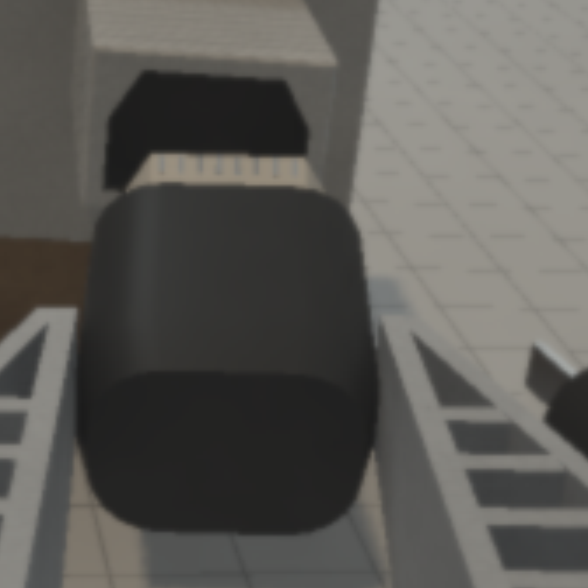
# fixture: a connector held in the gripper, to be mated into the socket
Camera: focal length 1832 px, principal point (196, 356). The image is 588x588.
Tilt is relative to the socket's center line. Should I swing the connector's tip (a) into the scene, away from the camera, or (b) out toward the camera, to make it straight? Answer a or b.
a

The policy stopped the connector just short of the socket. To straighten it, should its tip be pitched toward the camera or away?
Its tip should be pitched away from the camera.

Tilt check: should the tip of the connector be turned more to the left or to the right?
left

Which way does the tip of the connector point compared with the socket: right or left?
Right

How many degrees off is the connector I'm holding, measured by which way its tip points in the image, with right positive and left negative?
8°

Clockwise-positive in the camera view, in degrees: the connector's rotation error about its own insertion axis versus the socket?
-4°

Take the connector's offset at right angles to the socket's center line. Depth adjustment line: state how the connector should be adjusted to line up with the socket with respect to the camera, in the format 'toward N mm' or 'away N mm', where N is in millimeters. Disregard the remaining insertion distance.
toward 3 mm

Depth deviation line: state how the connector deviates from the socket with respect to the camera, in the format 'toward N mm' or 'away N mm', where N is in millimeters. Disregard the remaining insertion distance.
away 3 mm

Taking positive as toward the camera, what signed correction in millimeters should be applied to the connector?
+3 mm
